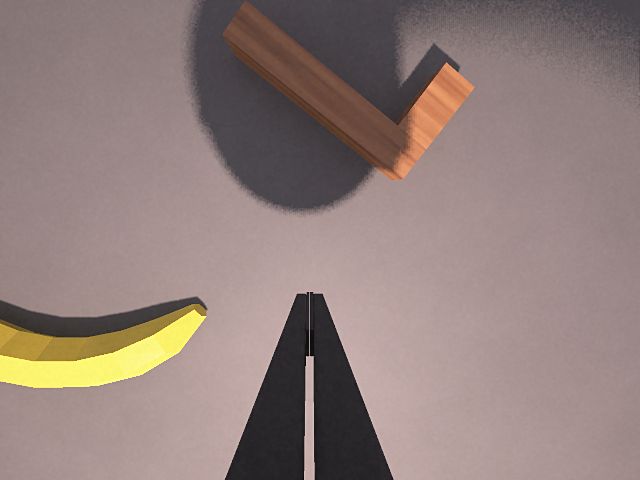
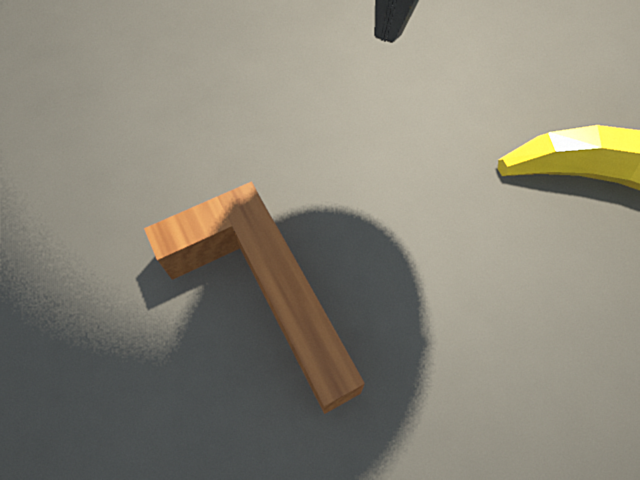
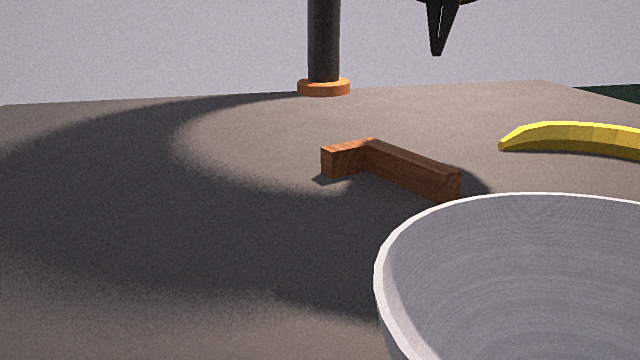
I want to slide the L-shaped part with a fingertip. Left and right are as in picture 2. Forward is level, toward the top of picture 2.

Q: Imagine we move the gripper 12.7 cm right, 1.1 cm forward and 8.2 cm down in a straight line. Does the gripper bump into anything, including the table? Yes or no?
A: Yes
